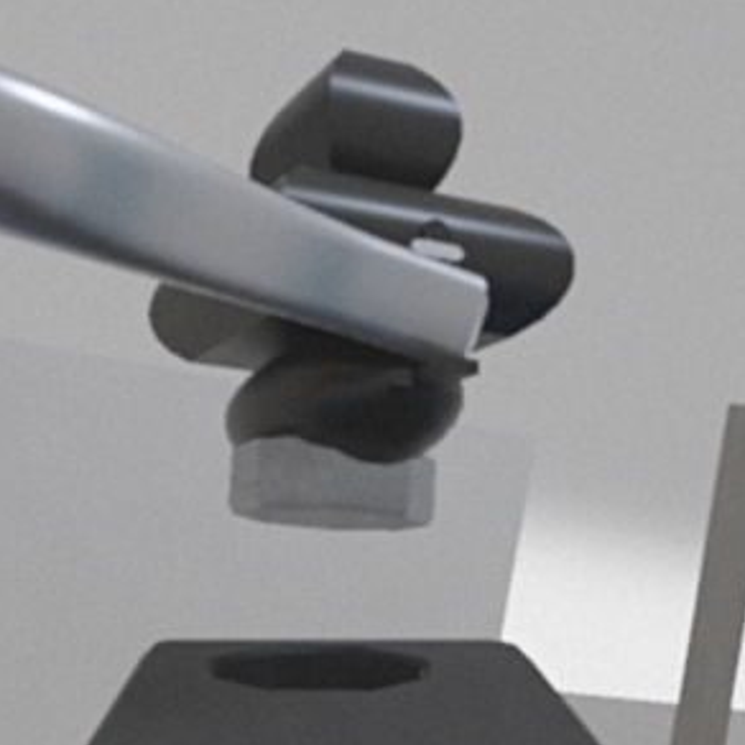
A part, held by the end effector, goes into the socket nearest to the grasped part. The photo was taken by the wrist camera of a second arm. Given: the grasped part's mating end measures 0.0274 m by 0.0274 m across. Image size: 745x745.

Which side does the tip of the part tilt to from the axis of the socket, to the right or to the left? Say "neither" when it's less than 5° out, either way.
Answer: neither
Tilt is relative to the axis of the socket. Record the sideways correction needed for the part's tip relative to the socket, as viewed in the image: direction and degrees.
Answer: Right, 3°
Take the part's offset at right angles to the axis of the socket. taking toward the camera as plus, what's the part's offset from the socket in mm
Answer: +5.3 mm
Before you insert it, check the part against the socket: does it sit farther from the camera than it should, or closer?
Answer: Closer
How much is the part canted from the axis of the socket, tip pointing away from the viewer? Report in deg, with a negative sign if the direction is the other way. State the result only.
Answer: -12
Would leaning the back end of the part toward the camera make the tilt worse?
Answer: No
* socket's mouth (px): x=318, y=666
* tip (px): x=330, y=520
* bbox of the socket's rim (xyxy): [211, 646, 426, 689]
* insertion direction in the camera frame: [0.00, 1.00, -0.02]
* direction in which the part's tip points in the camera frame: [-0.06, 0.97, -0.22]
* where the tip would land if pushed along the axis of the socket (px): x=330, y=674
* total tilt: 12°
